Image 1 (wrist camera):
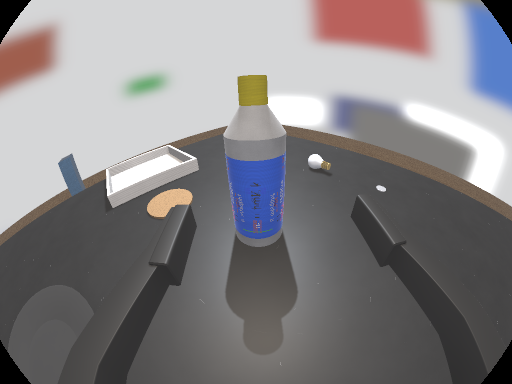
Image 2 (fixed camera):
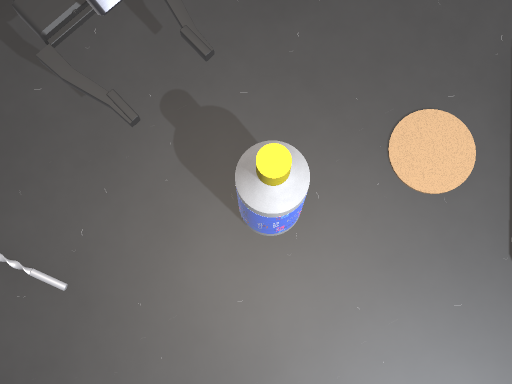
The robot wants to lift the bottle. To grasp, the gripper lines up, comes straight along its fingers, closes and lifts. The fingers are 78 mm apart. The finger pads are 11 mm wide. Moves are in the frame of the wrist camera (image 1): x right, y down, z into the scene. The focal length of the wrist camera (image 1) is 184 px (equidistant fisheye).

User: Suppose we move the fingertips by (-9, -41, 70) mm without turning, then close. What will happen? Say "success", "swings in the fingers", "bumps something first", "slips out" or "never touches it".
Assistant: never touches it

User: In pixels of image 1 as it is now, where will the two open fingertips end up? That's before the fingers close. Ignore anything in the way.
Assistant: (211, 156) and (302, 152)

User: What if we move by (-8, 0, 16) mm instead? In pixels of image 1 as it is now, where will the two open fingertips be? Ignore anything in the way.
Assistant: (189, 212) and (327, 204)

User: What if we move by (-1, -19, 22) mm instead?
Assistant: (204, 178) and (333, 172)

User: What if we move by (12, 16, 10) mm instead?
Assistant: (222, 244) and (360, 232)

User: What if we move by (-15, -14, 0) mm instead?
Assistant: (164, 185) and (325, 177)

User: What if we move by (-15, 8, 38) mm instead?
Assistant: (191, 220) and (305, 214)

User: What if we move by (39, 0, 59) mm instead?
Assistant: (268, 206) and (356, 200)

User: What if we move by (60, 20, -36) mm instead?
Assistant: (354, 290) and (465, 244)

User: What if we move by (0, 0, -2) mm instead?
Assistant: (192, 216) and (355, 206)
